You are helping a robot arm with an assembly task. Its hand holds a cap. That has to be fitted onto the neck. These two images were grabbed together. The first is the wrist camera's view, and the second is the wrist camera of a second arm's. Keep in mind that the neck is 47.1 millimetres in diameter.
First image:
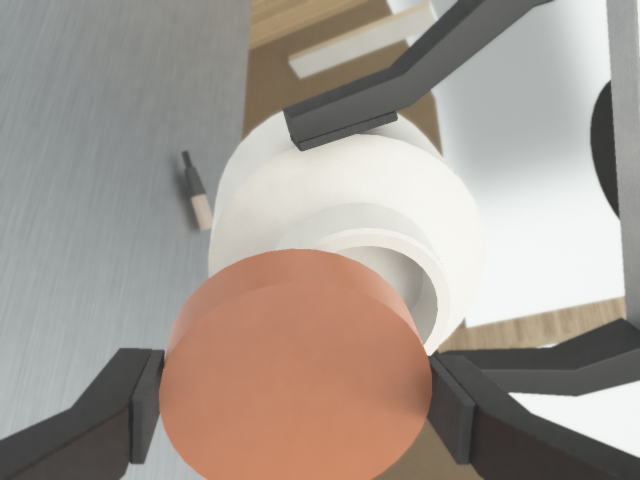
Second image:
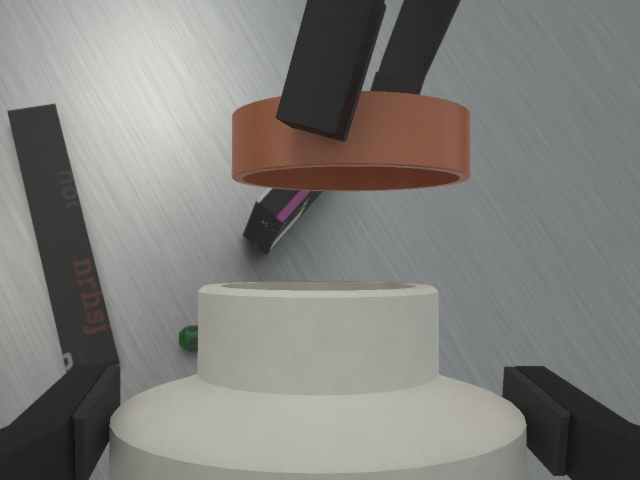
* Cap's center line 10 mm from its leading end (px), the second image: (350, 136)

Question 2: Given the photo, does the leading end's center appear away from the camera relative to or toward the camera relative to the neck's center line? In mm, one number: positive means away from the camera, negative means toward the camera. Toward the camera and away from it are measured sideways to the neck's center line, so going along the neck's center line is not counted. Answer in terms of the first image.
-7.2

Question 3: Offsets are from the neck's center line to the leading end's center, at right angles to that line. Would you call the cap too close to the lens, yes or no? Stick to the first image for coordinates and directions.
Yes

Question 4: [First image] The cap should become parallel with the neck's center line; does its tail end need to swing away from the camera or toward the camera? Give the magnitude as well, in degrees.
0°

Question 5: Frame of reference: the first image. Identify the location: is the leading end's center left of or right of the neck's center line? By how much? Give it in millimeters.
Left, 17.3 mm
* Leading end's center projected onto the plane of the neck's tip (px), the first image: (288, 303)
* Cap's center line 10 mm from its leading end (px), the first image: (296, 389)
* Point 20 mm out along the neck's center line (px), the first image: (375, 363)
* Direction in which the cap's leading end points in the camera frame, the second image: [0.00, 1.00, -0.02]
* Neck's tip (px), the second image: (318, 285)
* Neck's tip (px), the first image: (361, 315)
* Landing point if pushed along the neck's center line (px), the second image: (350, 282)
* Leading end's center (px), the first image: (293, 359)
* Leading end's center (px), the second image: (350, 180)
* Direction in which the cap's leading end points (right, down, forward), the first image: [-0.10, -0.43, 0.90]

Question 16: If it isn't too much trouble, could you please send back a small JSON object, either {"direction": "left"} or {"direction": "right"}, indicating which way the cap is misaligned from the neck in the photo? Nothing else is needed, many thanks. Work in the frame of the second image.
{"direction": "right"}

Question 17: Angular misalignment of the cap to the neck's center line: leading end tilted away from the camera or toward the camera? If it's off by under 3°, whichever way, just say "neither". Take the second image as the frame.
neither
